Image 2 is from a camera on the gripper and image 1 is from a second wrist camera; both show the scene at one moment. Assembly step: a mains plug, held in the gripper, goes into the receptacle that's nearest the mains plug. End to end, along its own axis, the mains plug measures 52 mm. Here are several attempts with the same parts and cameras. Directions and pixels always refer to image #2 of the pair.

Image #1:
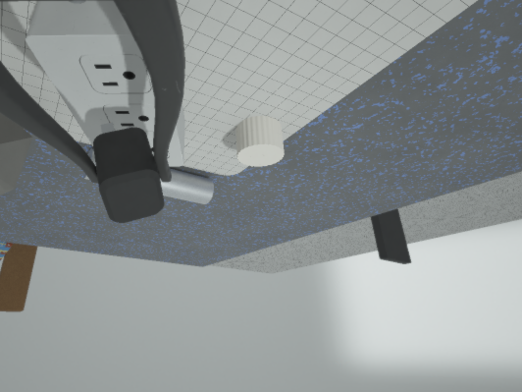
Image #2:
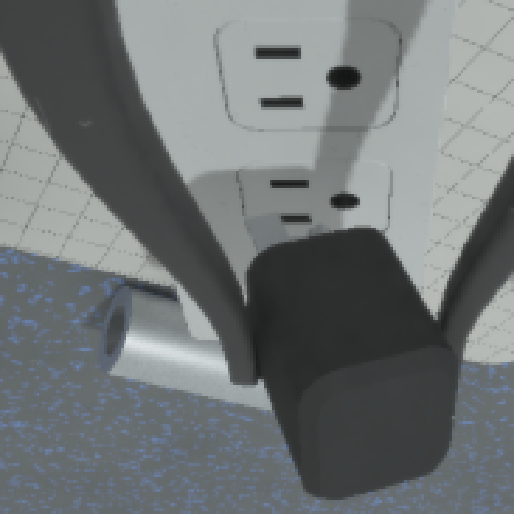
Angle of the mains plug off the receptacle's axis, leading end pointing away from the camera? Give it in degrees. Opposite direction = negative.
+19.2

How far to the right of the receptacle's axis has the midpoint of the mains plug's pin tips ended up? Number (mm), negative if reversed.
-5.3

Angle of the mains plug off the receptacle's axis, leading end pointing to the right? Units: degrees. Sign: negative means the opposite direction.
-17.5

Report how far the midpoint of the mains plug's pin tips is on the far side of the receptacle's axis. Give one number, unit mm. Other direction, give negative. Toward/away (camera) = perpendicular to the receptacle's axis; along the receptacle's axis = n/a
-7.8

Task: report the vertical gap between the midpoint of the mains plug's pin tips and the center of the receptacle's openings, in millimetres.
14.0 mm

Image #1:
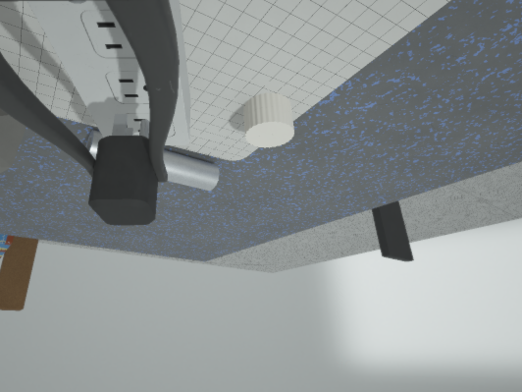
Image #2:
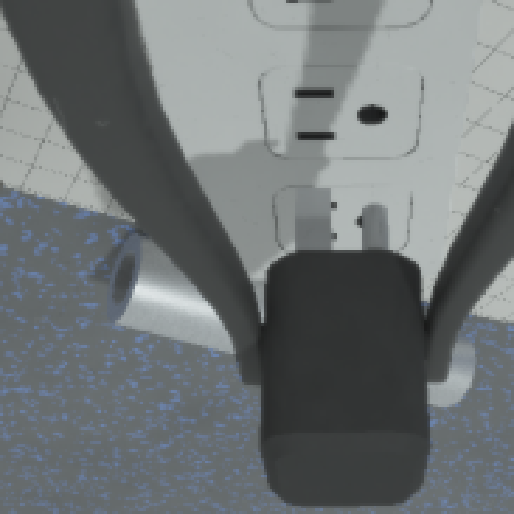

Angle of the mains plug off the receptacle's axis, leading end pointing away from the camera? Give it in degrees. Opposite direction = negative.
0.0

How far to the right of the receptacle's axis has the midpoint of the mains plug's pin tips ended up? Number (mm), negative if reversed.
0.0

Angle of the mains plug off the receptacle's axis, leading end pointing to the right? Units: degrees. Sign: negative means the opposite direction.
0.0

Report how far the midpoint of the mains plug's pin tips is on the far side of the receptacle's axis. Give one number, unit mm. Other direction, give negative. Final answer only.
0.0

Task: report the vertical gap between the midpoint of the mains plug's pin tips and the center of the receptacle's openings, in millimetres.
21.8 mm
